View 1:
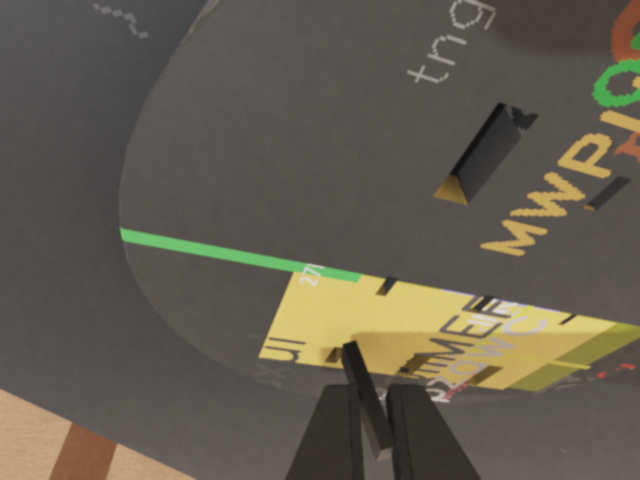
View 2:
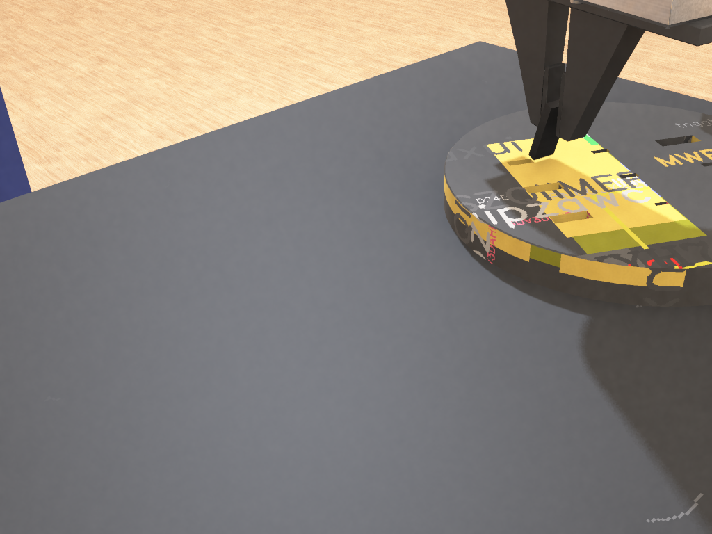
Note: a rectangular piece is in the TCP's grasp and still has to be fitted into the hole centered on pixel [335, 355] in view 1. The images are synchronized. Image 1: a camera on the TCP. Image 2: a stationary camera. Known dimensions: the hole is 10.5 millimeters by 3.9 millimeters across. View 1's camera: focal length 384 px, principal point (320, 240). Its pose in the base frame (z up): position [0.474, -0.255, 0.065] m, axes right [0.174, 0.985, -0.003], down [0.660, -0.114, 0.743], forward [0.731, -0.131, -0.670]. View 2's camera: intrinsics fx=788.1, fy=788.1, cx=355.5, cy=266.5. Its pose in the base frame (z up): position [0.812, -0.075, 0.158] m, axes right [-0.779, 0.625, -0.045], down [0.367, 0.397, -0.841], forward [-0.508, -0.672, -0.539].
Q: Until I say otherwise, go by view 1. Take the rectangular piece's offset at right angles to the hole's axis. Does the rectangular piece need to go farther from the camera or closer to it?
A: Farther from the camera, by 7.9 mm.
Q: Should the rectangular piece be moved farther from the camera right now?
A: Yes
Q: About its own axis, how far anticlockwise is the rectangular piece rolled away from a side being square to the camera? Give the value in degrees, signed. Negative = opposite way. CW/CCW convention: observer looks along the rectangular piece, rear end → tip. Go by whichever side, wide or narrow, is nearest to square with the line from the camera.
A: -12
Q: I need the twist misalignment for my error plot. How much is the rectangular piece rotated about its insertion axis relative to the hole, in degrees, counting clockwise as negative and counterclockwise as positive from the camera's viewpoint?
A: 17°
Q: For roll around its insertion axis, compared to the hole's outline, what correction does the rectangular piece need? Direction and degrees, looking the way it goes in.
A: Clockwise 17°
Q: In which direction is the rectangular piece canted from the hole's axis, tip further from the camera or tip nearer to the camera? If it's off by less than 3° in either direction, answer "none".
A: none
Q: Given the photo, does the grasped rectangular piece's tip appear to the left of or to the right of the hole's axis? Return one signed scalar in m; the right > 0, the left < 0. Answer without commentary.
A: +0.0035
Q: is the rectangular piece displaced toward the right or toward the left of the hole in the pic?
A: toward the right
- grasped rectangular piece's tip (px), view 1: (348, 350)
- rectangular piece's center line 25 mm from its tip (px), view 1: (384, 450)
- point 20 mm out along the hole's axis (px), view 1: (337, 430)
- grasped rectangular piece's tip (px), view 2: (541, 154)
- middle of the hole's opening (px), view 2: (520, 162)
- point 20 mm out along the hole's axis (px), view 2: (523, 116)
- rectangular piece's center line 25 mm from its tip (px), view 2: (558, 104)
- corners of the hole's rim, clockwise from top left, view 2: (506, 161), (530, 158), (534, 162), (510, 165)
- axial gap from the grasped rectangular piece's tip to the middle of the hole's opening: 0.0025 m
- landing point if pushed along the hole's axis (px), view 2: (540, 160)
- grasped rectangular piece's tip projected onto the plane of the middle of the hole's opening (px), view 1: (347, 342)
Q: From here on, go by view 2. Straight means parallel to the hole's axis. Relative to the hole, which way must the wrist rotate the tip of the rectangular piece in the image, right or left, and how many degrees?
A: Right, 11 degrees
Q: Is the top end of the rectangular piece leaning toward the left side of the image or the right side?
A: Right side
